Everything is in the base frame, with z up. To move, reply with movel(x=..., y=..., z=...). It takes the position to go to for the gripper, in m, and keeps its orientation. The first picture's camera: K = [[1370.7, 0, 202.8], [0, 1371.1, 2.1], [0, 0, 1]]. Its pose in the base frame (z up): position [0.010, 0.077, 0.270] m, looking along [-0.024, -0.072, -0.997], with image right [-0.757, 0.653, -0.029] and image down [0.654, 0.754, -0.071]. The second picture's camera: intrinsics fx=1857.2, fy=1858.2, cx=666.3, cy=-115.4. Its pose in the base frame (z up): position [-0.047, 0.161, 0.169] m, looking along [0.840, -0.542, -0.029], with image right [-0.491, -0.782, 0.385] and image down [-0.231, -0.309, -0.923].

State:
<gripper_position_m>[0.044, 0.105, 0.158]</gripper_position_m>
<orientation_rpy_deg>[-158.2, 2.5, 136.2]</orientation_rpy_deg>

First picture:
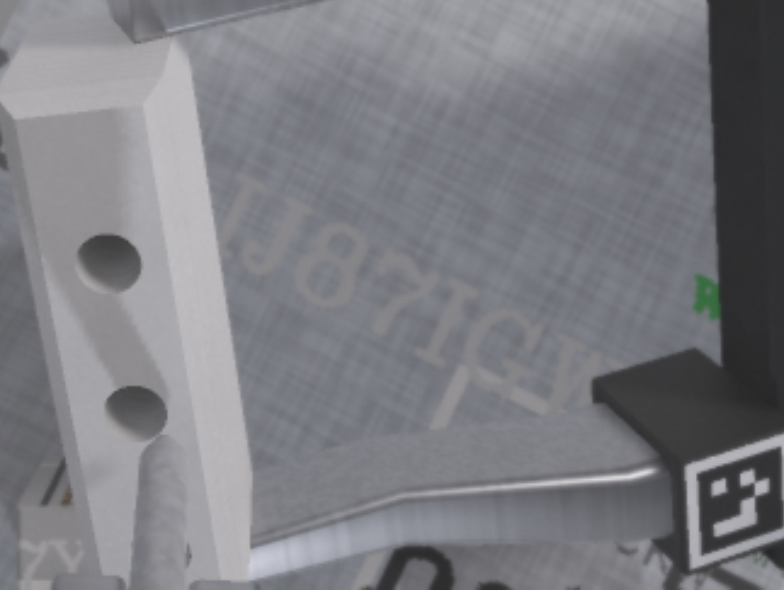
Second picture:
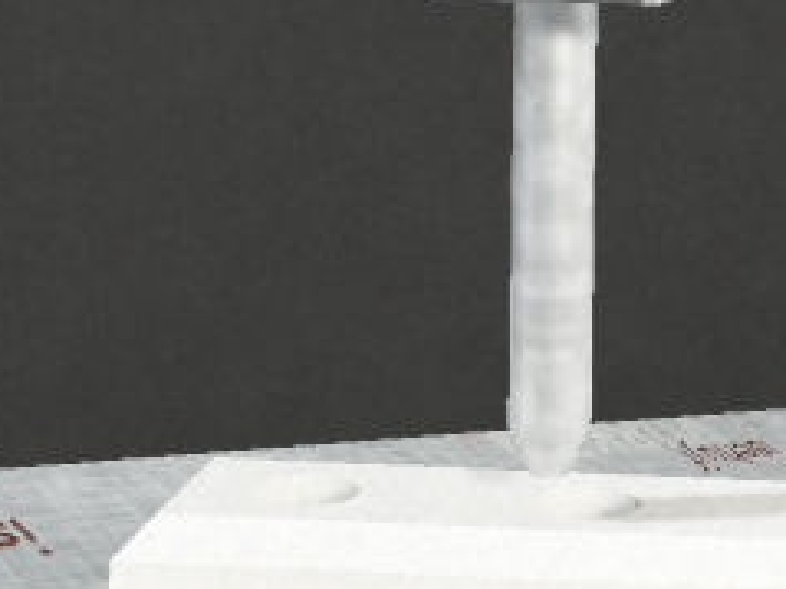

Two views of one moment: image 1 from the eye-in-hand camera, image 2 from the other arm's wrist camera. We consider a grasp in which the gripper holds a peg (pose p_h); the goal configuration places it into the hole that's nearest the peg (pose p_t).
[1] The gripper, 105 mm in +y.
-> movel(x=0.044, y=0.210, z=0.158)
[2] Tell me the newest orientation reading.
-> [-158.2, 2.5, 136.2]
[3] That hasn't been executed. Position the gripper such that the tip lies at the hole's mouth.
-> movel(x=0.045, y=0.101, z=0.156)
